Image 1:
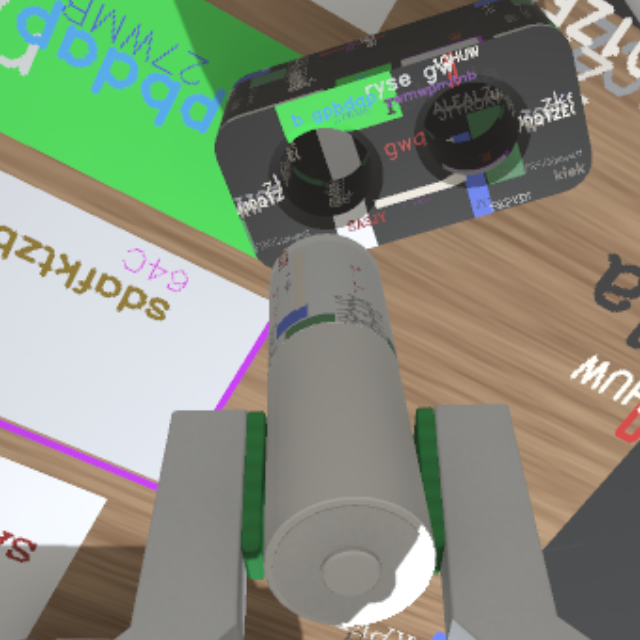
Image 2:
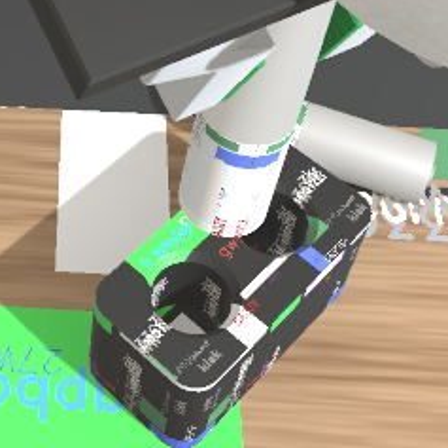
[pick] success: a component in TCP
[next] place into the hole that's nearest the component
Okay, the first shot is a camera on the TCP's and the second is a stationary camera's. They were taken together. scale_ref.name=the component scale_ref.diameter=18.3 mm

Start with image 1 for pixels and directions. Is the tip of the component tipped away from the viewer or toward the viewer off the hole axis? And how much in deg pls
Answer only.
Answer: 0 degrees

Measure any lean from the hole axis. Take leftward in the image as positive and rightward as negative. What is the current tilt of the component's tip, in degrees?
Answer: 3°

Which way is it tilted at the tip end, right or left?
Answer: left

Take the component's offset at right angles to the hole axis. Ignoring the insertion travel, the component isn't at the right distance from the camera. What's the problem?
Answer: It's too far from the camera.
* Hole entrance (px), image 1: (326, 177)
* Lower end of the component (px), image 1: (325, 283)
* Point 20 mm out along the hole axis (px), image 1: (325, 217)
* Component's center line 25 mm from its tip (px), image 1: (332, 364)
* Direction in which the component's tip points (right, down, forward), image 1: [-0.07, -0.49, 0.87]
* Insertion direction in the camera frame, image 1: [-0.03, -0.49, 0.87]
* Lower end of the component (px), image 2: (222, 200)
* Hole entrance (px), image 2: (192, 292)
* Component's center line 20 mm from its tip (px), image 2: (239, 138)
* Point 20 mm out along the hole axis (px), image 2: (202, 244)
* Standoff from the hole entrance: 40.4 mm
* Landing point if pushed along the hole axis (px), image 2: (198, 302)
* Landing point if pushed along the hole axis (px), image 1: (326, 190)
